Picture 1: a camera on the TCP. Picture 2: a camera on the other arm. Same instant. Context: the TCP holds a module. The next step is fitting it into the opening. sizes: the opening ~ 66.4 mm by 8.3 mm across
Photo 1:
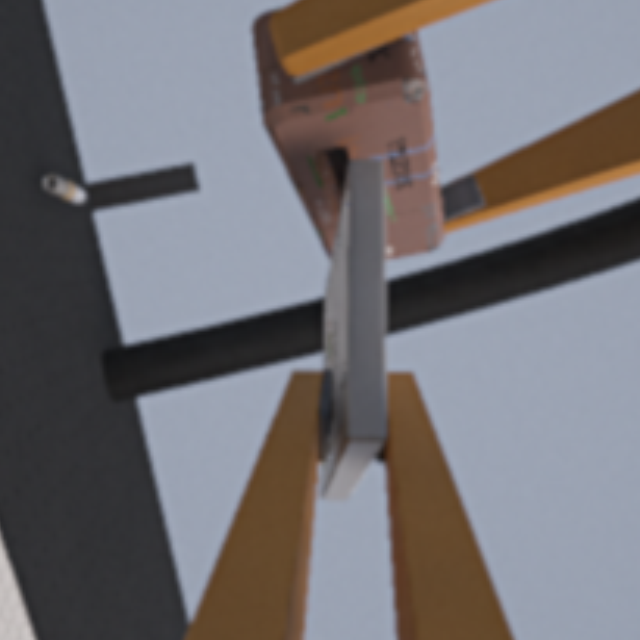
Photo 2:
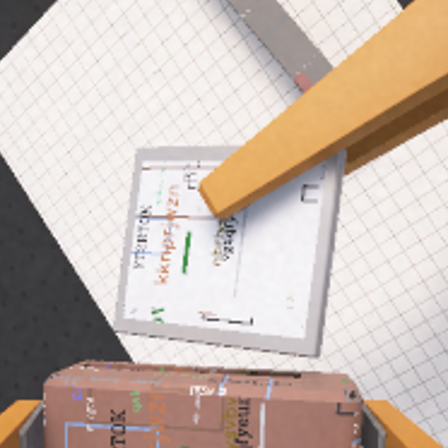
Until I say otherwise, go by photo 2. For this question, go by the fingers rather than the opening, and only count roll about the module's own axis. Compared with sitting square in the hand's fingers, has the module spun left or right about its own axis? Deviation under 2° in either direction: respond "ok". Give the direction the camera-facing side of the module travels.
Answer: Left
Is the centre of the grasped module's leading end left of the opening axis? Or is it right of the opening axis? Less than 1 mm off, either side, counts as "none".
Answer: Right
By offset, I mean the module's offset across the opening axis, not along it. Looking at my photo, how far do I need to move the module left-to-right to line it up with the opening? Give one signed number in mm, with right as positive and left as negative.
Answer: -6.0 mm
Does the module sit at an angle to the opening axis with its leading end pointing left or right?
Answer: Left
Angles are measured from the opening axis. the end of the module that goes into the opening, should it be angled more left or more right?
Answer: right
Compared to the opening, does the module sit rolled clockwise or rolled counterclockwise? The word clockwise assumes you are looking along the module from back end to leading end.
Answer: Clockwise
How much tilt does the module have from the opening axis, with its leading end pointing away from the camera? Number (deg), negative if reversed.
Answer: -7.0
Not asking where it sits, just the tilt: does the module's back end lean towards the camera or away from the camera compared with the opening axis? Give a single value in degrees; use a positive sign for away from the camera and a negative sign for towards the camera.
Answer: 7.0
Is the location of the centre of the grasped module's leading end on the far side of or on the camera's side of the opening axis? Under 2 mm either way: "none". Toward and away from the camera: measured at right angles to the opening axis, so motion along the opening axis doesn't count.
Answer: none
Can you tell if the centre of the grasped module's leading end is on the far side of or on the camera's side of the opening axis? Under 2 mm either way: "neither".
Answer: neither
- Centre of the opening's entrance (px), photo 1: (350, 213)
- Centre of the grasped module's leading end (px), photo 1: (350, 232)
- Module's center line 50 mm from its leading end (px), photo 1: (348, 433)
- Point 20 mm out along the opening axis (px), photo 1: (362, 286)
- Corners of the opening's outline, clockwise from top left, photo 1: (308, 152), (346, 145), (381, 258), (354, 263)
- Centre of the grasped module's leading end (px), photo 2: (210, 344)
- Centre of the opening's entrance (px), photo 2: (189, 370)
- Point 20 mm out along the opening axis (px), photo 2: (190, 303)
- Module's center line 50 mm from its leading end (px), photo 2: (231, 179)
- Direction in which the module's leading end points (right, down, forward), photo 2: [-0.13, 0.99, 0.00]
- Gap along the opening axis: 7.9 mm
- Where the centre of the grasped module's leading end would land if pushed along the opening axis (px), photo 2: (209, 371)
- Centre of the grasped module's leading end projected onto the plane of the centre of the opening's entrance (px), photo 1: (346, 203)
